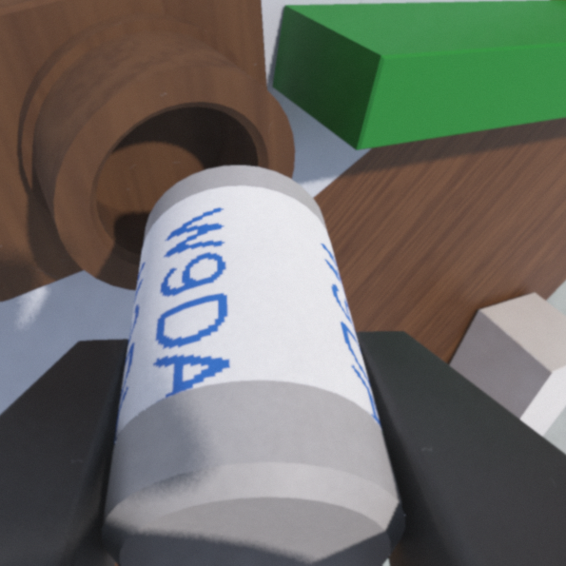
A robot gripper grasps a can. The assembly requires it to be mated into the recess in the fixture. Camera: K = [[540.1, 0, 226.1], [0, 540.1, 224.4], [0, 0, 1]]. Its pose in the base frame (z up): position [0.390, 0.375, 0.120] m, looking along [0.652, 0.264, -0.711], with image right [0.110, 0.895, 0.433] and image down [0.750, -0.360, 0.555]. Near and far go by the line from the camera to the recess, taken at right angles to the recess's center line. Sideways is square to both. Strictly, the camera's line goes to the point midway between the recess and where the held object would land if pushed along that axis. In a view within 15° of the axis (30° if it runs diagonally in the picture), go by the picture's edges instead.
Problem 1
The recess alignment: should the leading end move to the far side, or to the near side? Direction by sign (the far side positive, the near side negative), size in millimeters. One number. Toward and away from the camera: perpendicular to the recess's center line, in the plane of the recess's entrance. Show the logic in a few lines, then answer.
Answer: Leading end at [234, 234], recess at [185, 192]
Gap along the axis ≈ 12.8 mm
Pushed straight in, it lands at [205, 197]
Its miss has a component of 16.1 px to the far side
Scale that way ≈ 4.02 px/mm
Offset = 16.1 / 4.02 = 4.0 mm
Final answer: -4.0
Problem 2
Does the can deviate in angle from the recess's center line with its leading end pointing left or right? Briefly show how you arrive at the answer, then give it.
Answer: Leading end at [234, 234]
50 mm back along its center line: [253, 539]
If it were straight, that would be at [435, 490]
The difference has a component of 169.0 px left
At about 9.33 px/mm, that's 169.0 / 9.33 = 18.1 mm
Its back end leans asin(18.1 / 50) = 21° that way, so its leading end points right
Final answer: right
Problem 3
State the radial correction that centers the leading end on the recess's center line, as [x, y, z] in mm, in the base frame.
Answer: [-2.8, -3.8, 0.0]
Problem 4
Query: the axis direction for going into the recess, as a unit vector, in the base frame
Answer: [0.00, 0.00, -1.00]
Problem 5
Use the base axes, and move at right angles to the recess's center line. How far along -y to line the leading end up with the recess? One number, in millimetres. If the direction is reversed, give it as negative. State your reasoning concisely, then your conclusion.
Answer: Move right ≈ -2.5 mm, along [-0.36, 0.93, 0.00]
Move to the far side ≈ -4.0 mm, along [0.93, 0.36, 0.00]
y: -2.5 × 0.93 + -4.0 × 0.36 = -3.8 mm
Final answer: +3.8
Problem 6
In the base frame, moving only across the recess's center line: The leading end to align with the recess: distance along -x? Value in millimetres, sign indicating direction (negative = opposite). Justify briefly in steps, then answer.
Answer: Move right ≈ -2.5 mm, along [-0.36, 0.93, 0.00]
Move to the far side ≈ -4.0 mm, along [0.93, 0.36, 0.00]
x: -2.5 × -0.36 + -4.0 × 0.93 = -2.8 mm
Final answer: +2.8
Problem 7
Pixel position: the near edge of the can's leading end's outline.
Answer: [199, 177]
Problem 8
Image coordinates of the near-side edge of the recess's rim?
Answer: [138, 131]
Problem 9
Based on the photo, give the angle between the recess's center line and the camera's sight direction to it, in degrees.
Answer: 39
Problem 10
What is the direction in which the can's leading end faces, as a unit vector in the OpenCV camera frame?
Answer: [-0.03, -0.62, 0.79]
